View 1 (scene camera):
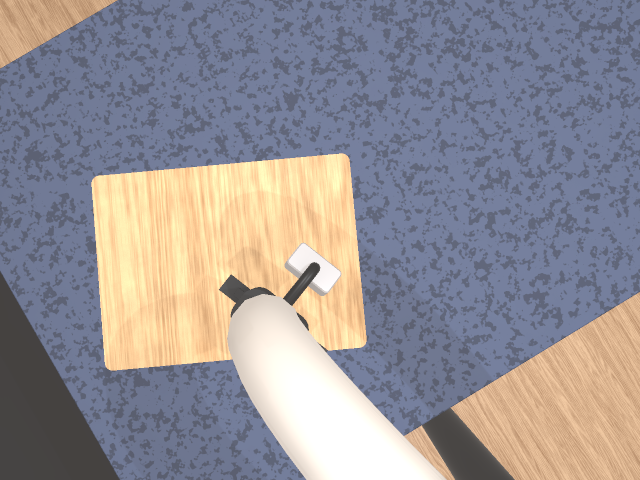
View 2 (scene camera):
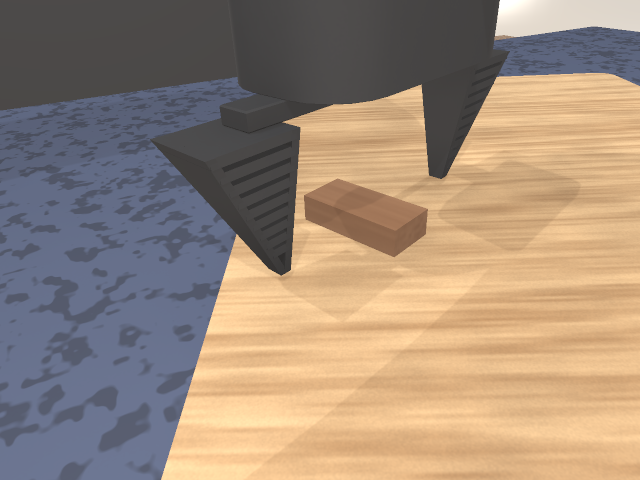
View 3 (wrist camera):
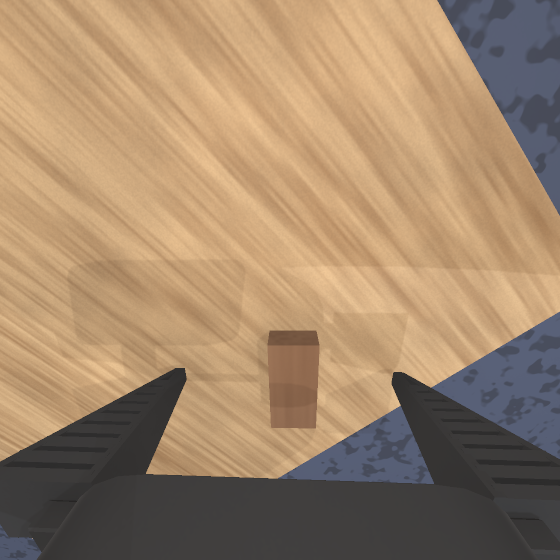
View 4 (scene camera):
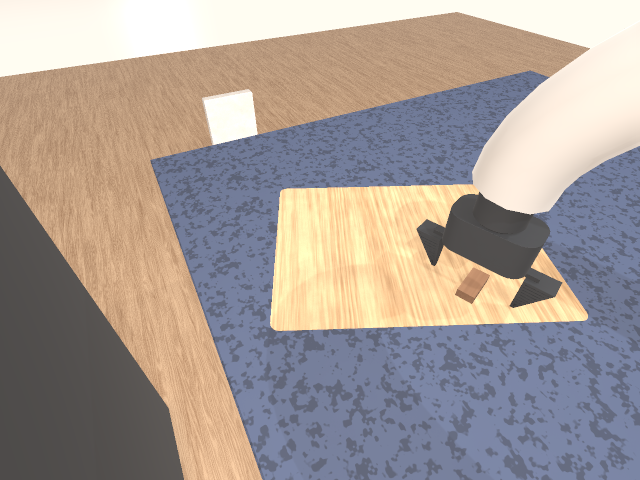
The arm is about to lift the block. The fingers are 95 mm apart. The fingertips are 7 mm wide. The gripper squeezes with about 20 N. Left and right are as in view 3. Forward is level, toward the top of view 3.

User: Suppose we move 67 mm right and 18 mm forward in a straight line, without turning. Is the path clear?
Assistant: No
